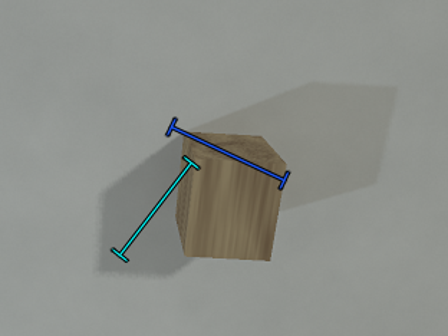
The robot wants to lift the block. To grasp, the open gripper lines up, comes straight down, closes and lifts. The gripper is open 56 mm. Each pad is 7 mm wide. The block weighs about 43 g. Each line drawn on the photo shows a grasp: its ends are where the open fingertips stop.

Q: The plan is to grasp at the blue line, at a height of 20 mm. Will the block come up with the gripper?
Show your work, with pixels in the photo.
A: Open fingertips: [171, 127] and [284, 180]
Way in: clear.
The fingers overlap it by 27 mm from their tips.
Width at the pads: 40 mm
Once gripped, the pads press on it about 10° from head-on.
Weight: about 43 g
Center of mass: [225, 193], 17 mm horizontally from the middle of where it's gripped
The pads can hold that.
Answer: Yes
